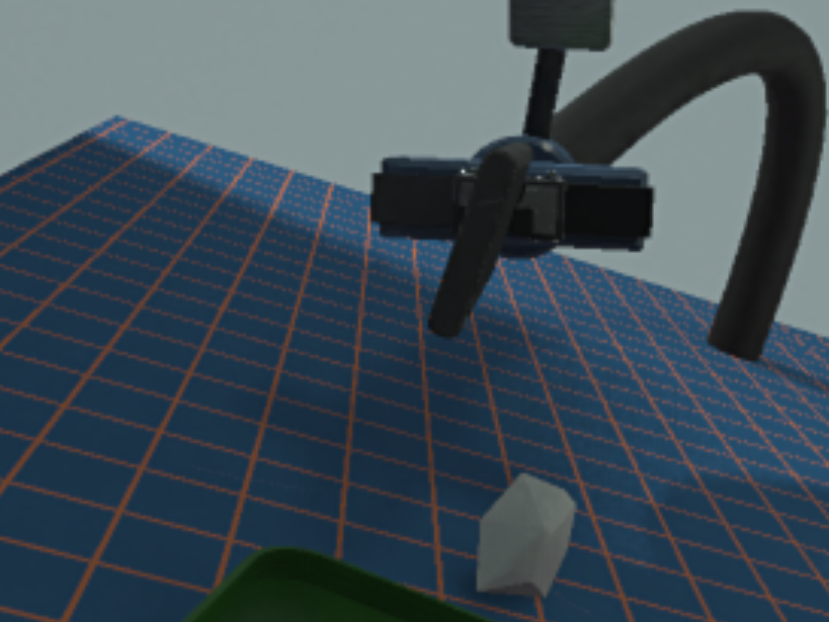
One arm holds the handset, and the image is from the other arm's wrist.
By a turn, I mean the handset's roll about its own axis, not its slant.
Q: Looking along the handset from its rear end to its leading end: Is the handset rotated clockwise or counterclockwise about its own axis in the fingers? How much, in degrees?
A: Counterclockwise, 16°
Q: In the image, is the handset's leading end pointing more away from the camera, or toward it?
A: Toward
